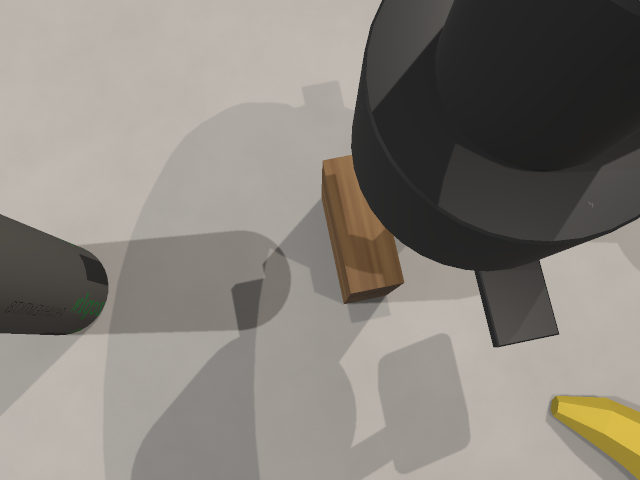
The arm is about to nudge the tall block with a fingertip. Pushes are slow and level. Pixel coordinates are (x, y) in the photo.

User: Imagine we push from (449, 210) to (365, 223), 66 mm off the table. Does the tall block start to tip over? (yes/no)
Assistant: yes
